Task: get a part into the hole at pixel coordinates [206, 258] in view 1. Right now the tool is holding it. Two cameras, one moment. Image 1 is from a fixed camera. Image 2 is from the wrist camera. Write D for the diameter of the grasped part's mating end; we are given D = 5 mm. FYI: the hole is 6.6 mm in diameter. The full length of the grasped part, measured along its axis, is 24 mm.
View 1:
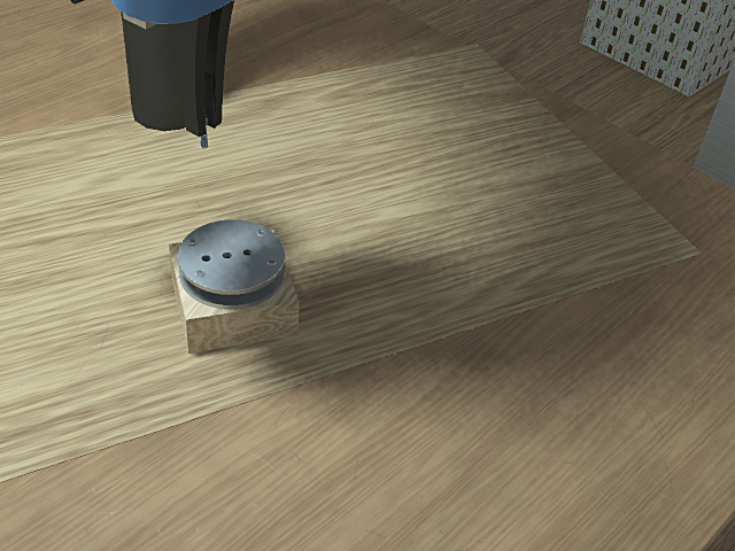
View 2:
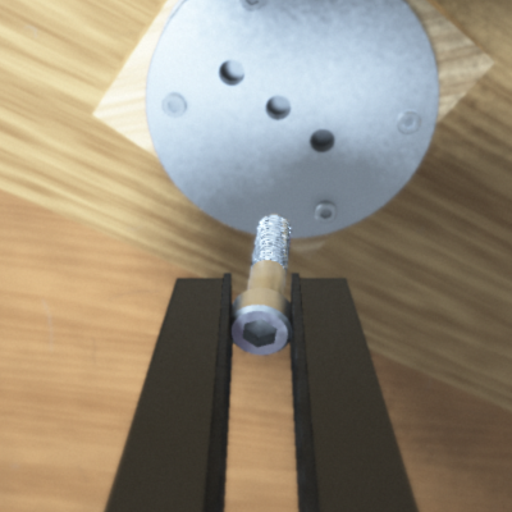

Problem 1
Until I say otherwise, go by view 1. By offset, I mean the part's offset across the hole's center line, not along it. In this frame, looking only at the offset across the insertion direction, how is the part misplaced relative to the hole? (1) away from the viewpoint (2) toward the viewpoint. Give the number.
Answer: 1
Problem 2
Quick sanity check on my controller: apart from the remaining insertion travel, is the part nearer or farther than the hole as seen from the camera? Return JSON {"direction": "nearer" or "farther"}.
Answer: {"direction": "farther"}
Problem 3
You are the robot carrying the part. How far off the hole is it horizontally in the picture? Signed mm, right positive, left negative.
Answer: +3 mm
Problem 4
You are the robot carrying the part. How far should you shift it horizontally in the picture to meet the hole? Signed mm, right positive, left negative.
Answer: -3 mm
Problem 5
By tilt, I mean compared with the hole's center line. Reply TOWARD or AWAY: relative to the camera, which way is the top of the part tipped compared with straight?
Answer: TOWARD
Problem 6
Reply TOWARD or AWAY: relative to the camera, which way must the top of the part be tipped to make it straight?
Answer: AWAY
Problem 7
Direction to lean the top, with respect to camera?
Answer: Away from the camera.
